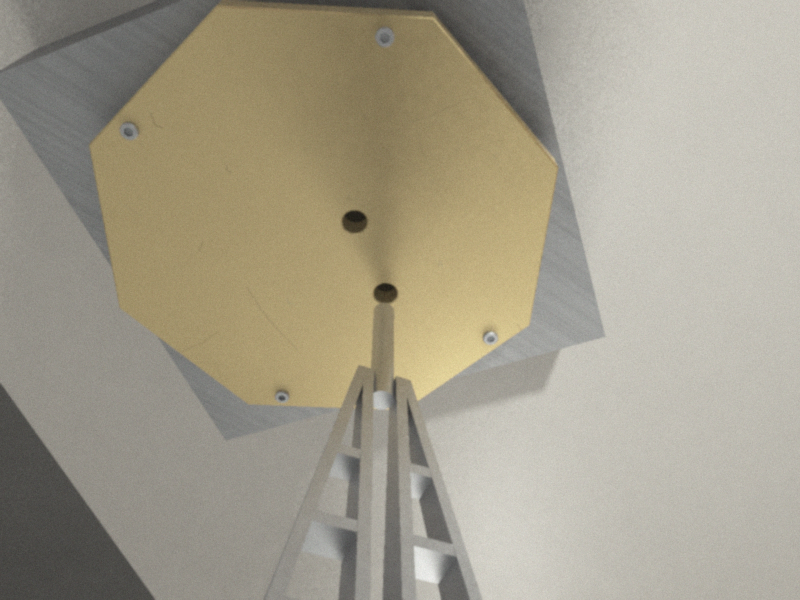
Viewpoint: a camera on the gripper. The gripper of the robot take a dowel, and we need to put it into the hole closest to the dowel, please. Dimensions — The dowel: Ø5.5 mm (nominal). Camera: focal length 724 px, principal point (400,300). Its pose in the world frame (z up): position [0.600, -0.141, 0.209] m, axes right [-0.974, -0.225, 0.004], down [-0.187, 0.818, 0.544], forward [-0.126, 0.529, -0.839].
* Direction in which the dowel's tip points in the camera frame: [0.00, -0.54, 0.84]
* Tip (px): (383,311)
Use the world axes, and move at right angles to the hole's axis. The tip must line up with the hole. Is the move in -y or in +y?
-y
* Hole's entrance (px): (385,293)
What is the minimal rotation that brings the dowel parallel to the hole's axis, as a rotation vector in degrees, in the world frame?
[0, 0, 0]
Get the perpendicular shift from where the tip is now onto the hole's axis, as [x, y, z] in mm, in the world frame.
[-0.2, -0.9, 0.0]
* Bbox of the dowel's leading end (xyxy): [373, 302, 394, 319]
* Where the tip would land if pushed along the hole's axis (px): (384,296)
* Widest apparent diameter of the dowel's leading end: 21 px
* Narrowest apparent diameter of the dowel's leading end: 17 px
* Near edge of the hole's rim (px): (385,283)
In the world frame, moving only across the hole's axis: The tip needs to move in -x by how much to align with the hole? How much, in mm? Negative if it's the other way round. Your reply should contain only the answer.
0.2
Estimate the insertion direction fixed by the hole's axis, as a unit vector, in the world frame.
[0.00, 0.00, -1.00]
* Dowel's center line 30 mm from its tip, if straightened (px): (382,383)
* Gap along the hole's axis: 7.5 mm
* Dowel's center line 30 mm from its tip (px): (382,383)
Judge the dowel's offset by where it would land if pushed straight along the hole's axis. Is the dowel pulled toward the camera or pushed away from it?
pushed
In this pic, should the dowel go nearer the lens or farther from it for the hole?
Nearer
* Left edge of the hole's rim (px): (373,293)
